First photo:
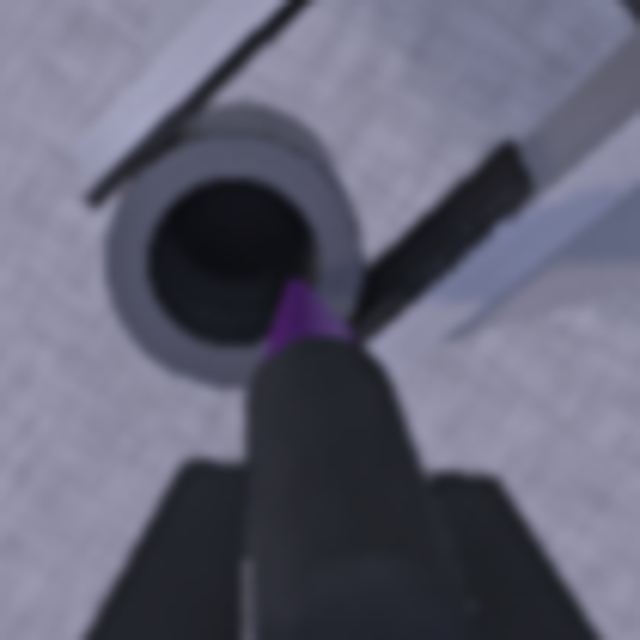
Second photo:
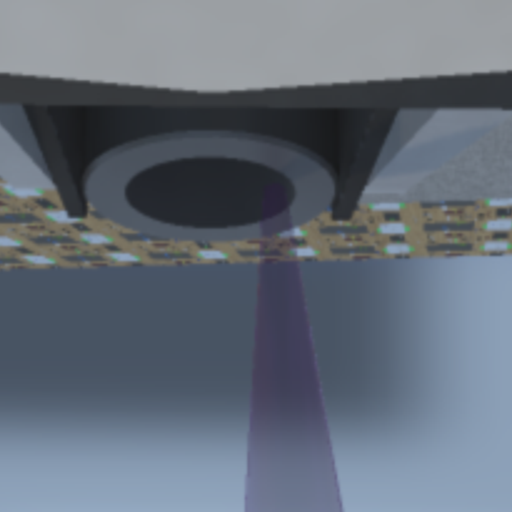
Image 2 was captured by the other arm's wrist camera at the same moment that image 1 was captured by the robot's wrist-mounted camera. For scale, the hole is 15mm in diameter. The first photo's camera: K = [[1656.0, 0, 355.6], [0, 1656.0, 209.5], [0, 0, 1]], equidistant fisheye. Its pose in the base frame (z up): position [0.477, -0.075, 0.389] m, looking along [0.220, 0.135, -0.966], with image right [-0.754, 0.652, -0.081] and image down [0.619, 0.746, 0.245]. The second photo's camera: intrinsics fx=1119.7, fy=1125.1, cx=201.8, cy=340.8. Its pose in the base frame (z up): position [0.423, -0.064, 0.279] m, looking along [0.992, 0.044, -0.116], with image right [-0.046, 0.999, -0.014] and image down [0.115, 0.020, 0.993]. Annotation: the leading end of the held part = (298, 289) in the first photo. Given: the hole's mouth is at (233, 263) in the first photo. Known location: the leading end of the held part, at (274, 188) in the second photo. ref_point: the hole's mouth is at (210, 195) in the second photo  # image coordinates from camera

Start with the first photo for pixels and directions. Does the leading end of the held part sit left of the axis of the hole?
No
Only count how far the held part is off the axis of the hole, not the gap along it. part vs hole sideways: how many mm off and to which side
5.5 mm, right
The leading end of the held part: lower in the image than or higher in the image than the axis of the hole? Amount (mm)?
2.3 mm lower
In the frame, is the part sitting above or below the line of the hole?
Below
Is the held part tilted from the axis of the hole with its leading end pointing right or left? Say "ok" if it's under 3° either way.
ok
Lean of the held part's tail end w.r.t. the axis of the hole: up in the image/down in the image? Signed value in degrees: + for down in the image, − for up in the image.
2
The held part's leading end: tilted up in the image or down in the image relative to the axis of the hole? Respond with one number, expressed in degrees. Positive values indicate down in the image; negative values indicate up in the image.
-2
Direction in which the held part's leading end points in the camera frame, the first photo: [-0.08, -0.17, 0.98]
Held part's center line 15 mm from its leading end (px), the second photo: (284, 358)
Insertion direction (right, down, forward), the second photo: [0.01, -0.96, 0.29]
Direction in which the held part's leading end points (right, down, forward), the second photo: [-0.04, -0.96, 0.28]
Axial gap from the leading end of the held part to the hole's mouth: 0.4 mm
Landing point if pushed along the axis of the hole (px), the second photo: (274, 183)
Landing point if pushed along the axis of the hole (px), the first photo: (298, 288)
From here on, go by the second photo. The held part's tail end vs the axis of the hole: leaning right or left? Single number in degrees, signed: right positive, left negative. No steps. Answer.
2
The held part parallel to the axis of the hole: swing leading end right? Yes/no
Yes
